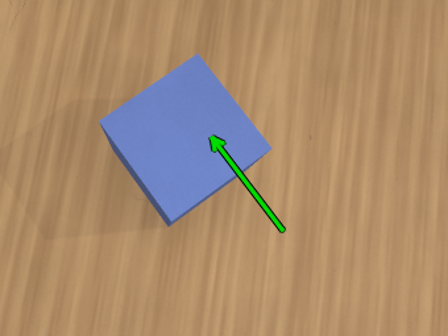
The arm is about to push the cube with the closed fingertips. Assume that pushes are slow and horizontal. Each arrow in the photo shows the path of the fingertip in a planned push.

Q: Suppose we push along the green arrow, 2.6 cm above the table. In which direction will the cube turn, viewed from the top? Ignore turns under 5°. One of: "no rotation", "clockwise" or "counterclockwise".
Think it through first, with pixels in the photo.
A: The push goes from (282, 230) to (212, 138).
In the photo, it goes mostly up.
The center of mass is at (181, 149).
The push's line passes right of the center of mass.
Pushing up, right of the center of mass, turns it counterclockwise.
Answer: counterclockwise
